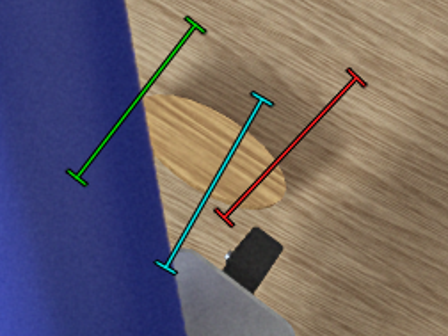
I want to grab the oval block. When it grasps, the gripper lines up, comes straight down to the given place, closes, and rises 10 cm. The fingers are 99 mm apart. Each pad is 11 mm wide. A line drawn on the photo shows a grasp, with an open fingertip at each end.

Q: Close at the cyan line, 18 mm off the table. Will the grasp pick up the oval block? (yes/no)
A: yes
